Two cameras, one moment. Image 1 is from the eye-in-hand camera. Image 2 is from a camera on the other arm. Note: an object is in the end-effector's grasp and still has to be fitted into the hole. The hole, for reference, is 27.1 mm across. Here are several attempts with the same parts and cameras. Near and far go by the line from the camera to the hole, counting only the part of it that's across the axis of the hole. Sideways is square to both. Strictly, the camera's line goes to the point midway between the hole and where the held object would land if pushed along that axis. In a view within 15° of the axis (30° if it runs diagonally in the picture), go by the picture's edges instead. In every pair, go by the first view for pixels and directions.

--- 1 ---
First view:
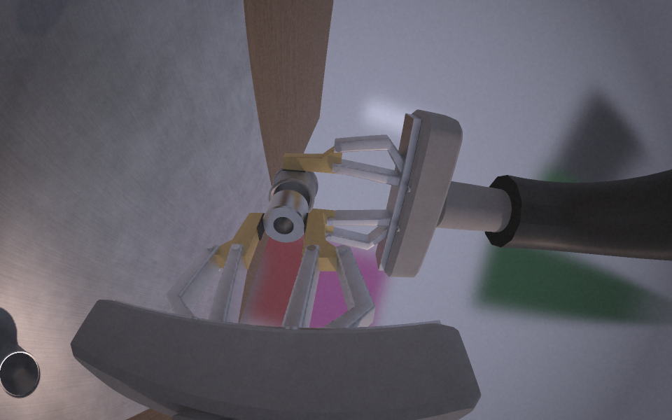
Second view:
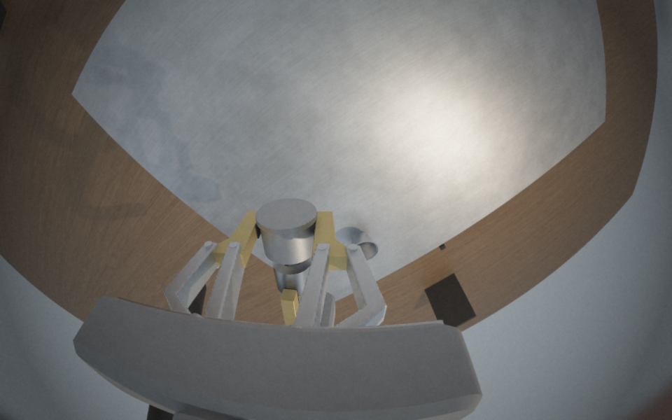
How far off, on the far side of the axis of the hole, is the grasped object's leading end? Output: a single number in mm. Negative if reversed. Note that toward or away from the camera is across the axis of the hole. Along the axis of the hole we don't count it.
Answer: 0
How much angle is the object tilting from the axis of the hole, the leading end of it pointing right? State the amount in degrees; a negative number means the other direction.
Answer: 0
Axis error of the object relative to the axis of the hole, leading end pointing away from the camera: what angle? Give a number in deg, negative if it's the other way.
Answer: 0
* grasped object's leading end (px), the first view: (288, 207)
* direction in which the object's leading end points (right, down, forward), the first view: [-0.02, -0.50, 0.86]

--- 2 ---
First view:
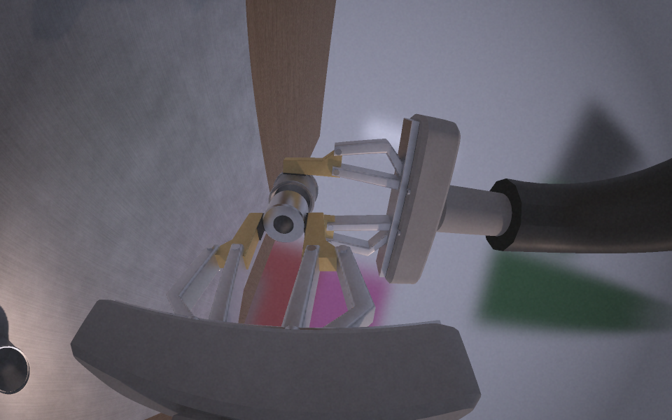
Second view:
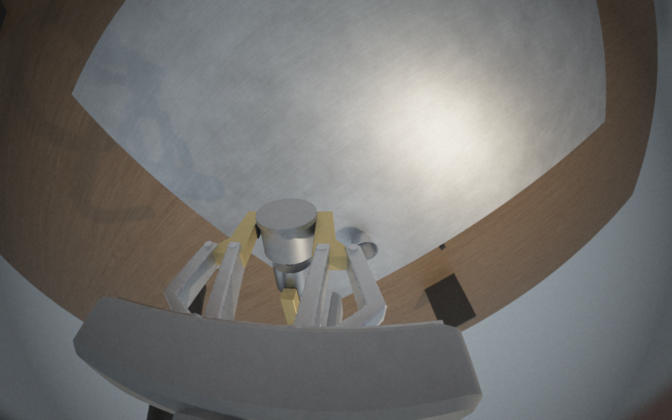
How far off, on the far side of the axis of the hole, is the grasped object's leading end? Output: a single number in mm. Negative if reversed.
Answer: 0
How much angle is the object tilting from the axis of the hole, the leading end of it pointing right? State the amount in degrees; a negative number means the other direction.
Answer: 0
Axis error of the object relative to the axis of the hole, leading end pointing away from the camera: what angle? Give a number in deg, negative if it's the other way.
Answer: 0
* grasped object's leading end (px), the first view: (288, 208)
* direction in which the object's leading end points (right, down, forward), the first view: [-0.02, -0.43, 0.90]

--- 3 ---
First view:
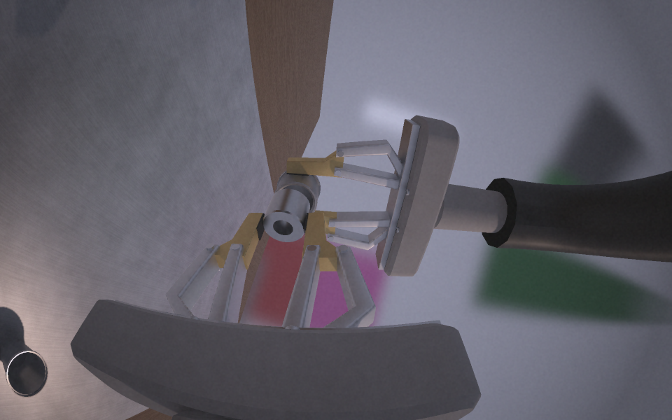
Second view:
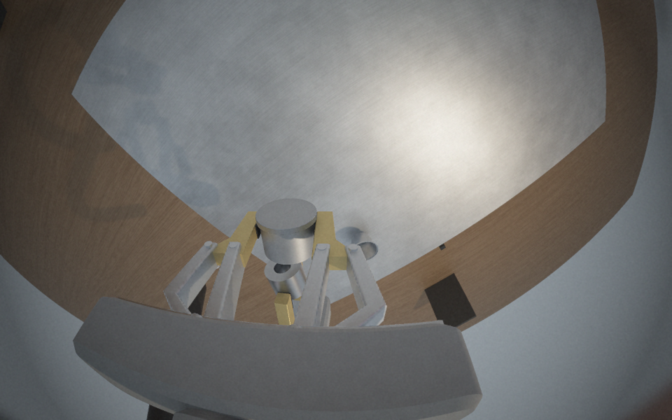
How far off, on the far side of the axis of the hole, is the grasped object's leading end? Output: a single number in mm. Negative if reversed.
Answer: -7
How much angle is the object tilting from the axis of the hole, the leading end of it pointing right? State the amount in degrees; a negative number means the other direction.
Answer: 2
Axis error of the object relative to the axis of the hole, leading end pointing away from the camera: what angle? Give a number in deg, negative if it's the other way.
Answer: -11
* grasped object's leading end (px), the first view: (290, 205)
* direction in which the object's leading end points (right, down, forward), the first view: [0.07, -0.64, 0.77]

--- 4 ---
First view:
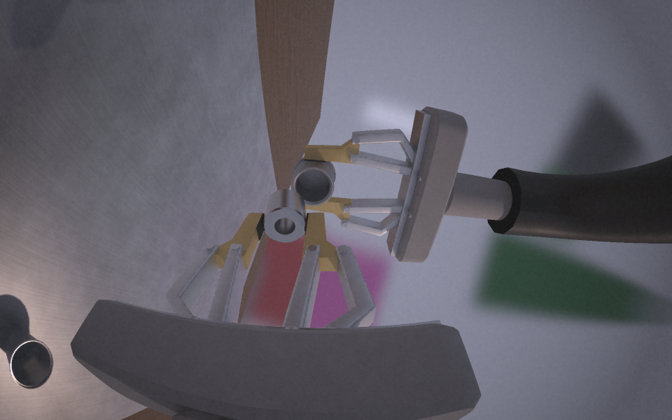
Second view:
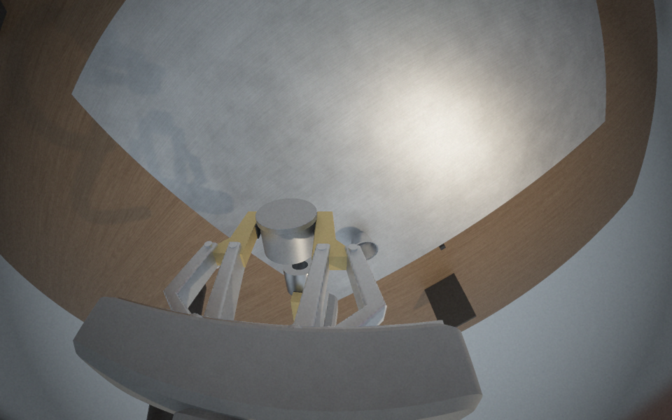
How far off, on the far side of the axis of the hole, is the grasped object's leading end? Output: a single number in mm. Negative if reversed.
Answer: 5
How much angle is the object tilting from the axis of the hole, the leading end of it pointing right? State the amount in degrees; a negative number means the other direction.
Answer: -8
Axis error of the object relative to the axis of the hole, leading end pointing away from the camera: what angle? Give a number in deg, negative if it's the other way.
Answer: -2
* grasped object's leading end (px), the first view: (285, 206)
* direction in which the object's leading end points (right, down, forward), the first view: [-0.14, -0.55, 0.82]

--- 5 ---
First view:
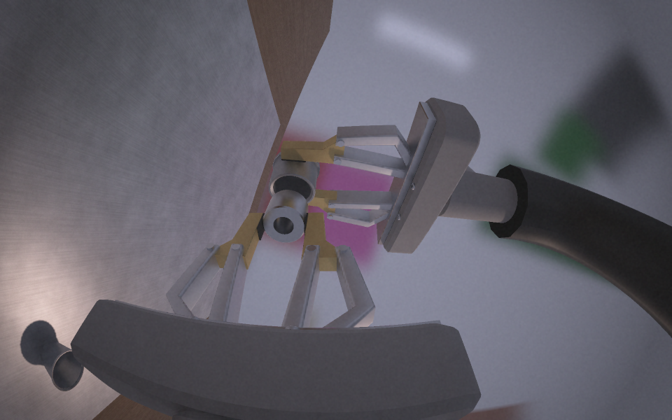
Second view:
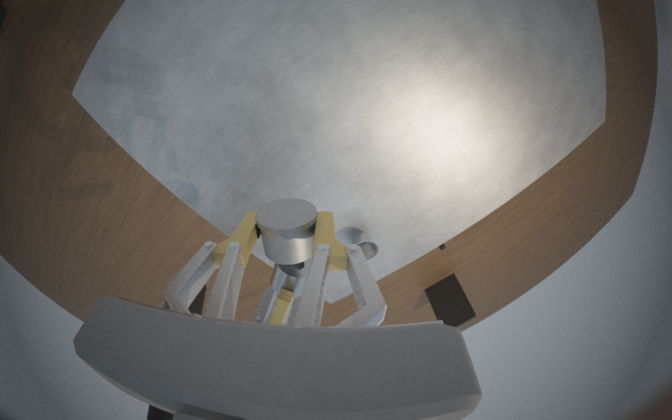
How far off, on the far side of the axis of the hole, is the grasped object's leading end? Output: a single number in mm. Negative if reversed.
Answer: 2
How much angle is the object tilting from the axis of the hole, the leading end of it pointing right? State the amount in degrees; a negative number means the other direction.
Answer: 3
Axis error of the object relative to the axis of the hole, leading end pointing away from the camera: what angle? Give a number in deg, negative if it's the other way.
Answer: 20
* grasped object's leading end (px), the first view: (288, 207)
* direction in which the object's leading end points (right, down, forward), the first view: [-0.02, -0.50, 0.86]

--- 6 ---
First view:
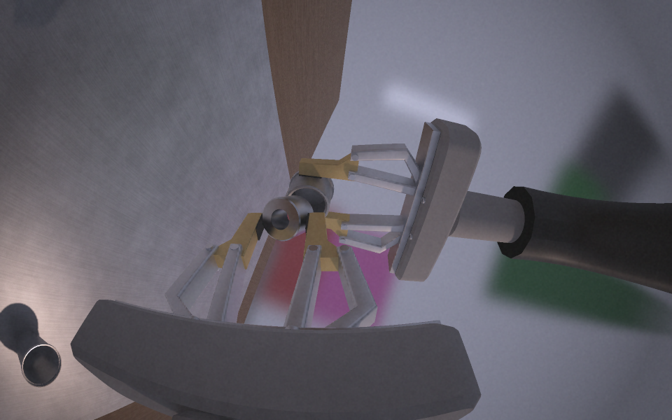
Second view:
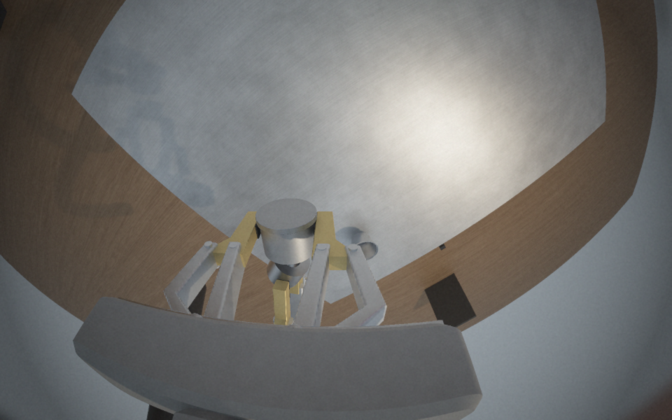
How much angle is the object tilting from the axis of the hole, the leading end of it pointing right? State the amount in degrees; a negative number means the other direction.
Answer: 21
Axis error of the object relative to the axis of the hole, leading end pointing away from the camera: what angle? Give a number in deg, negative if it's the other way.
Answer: 23
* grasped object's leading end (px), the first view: (295, 215)
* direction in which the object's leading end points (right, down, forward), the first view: [0.27, -0.10, 0.96]
